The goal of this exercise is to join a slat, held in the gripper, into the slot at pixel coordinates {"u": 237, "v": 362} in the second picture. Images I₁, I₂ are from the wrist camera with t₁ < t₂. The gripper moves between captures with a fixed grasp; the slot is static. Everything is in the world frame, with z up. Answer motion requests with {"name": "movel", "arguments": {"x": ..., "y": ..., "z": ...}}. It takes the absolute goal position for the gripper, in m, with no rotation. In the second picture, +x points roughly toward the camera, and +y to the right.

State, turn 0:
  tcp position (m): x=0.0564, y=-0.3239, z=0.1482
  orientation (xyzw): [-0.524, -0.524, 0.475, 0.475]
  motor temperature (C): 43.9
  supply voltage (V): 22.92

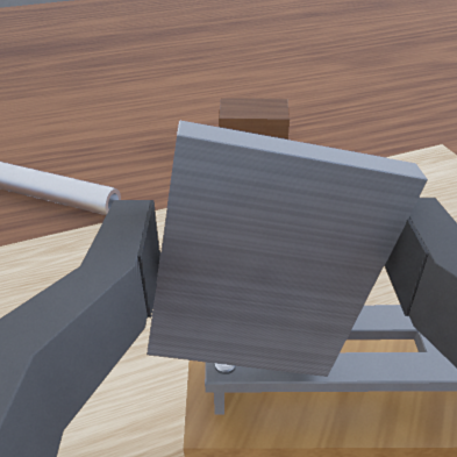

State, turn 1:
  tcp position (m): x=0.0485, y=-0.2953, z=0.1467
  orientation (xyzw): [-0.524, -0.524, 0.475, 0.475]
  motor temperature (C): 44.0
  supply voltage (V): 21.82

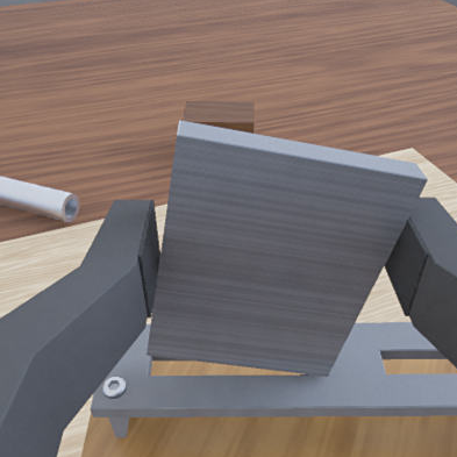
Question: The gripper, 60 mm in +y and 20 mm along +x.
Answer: {"name": "movel", "arguments": {"x": 0.0685, "y": -0.2353, "z": 0.1467}}

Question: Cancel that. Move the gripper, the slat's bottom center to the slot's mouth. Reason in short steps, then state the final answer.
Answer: Now at x=0.0485, y=-0.2953, z=0.1467
Move by x=-0.0017, y=-0.0002, z=-0.0052
x: 0.0485 - 0.0017 = 0.0468
y: -0.2953 - 0.0002 = -0.2955
z: 0.1467 - 0.0052 = 0.1415
=> {"name": "movel", "arguments": {"x": 0.0468, "y": -0.2955, "z": 0.1415}}
